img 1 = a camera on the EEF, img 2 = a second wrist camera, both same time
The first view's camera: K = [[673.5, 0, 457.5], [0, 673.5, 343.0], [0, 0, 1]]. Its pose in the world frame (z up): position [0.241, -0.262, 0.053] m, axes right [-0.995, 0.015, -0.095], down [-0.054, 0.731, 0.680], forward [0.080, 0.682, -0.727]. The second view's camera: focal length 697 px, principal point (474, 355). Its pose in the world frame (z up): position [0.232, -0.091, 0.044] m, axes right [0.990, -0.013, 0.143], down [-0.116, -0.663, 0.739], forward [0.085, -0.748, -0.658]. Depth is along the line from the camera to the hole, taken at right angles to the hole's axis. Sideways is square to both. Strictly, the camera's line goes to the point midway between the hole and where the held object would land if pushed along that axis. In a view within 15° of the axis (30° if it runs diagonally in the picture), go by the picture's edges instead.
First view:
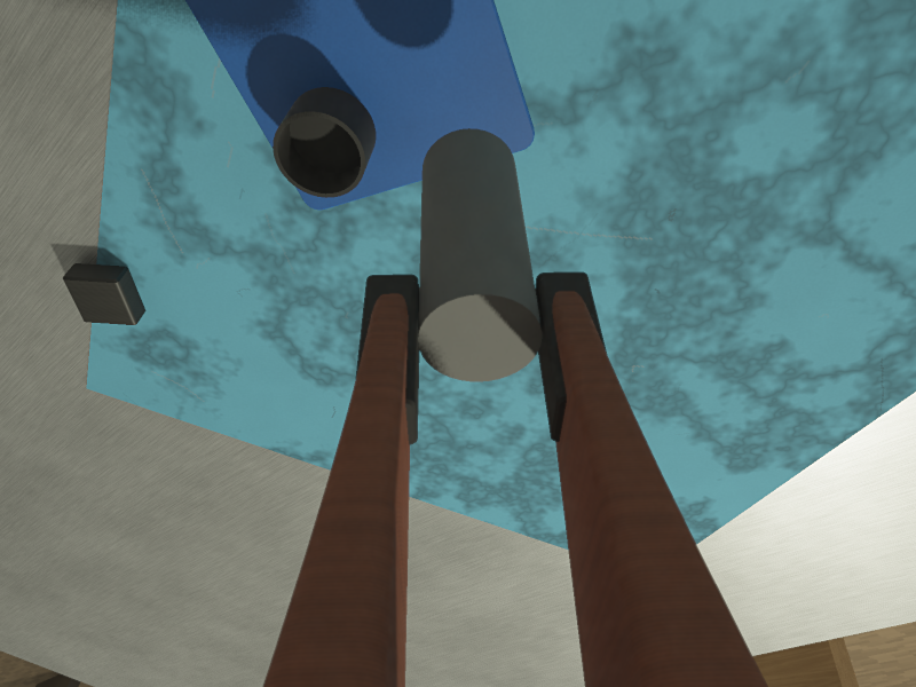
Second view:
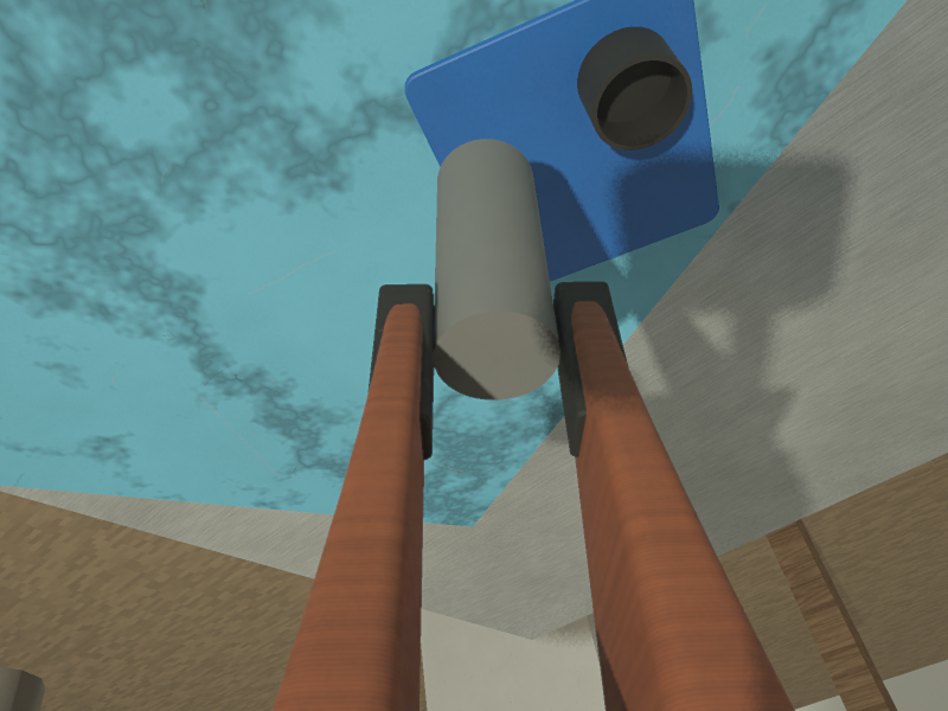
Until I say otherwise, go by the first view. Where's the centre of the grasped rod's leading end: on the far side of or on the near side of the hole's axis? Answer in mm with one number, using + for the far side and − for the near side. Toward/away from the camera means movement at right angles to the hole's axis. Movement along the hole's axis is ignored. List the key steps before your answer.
The first view: tip at (468, 171), hole at (319, 156)
The second view: tip at (485, 183), hole at (642, 105)
Let g be the gap along the axis, d the offset away from the first view's camera, and s the offset to the right in the first view
s ≈ 35.7 mm
In the first view it looks -14.1 mm out along the axis: 0.53 g + 0.83 d - 0.15 s = -14.1
In the second view it looks -5.6 mm out along the axis: 0.58 g - 0.44 d - 0.69 s = -5.6
Solving: g = 16.7 mm, d = -21.2 mm
Final answer: -21.2
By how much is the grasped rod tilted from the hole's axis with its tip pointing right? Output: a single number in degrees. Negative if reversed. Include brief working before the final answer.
Tip at (468, 171)
50 mm back along its center line: (478, 319)
If it were straight, that would be at (445, 308)
The difference has a component of 34.7 px right
At about 5.43 px/mm, that's 34.7 / 5.43 = 6.4 mm
Its tail end leans asin(6.4 / 50) = 7° that way, so its tip points left
Final answer: -7
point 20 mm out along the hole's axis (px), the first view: (298, 196)
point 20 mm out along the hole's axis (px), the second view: (669, 150)
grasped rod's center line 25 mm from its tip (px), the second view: (489, 250)
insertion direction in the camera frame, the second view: [-0.14, -0.74, 0.66]
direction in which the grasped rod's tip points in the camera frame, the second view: [-0.02, -0.72, 0.70]
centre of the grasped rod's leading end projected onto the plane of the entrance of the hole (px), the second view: (474, 143)
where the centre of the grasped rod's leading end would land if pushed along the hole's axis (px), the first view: (474, 139)
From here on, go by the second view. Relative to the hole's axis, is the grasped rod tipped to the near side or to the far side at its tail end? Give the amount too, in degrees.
5 degrees to the near side
